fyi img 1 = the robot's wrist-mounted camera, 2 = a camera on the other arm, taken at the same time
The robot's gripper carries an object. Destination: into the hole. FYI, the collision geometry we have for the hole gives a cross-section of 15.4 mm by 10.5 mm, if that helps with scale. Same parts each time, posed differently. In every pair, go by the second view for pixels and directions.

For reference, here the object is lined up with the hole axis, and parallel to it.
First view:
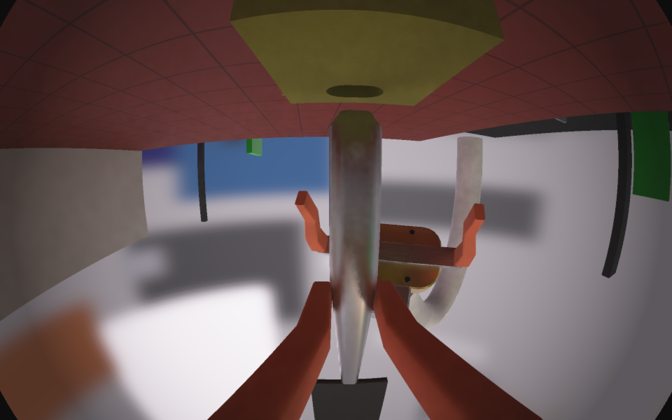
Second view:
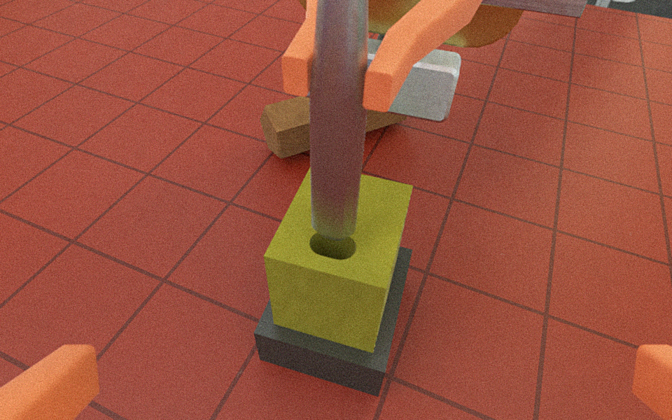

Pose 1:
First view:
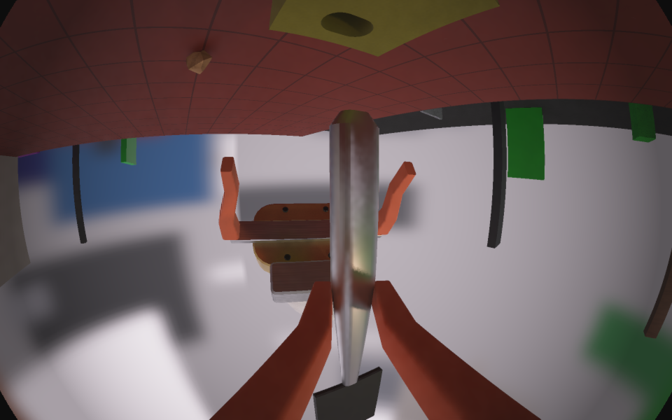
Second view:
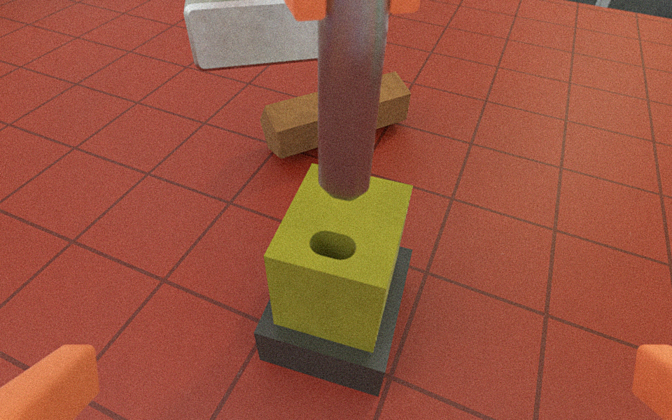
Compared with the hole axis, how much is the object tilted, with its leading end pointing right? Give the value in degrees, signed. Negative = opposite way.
0

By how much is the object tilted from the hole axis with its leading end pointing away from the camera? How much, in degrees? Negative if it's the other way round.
0
